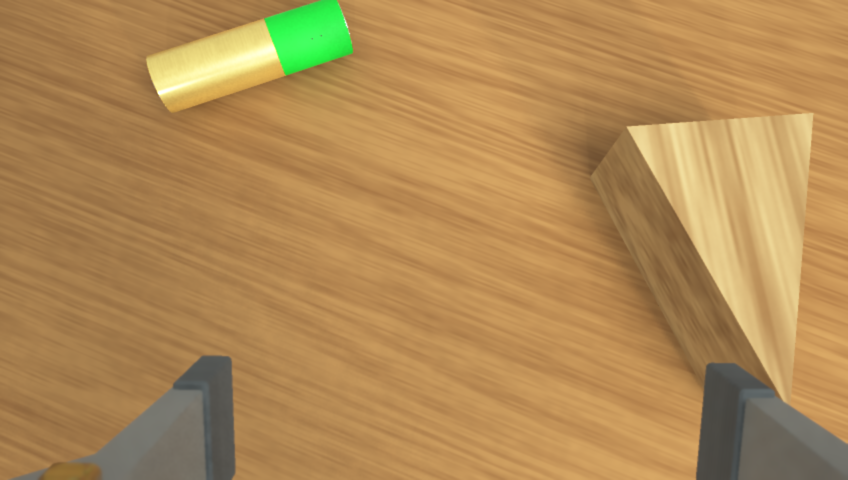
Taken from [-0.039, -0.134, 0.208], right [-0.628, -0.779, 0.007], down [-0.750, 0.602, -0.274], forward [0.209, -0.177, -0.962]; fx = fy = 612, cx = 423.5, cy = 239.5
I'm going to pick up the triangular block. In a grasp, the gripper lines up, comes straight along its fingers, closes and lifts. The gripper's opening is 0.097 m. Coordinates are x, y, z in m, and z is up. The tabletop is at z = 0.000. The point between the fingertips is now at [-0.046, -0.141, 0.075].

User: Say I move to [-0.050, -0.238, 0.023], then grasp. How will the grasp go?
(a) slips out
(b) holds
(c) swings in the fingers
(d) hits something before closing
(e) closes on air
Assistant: b

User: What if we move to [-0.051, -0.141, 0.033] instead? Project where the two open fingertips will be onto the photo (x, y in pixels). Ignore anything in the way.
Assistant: [288, 429] and [645, 434]
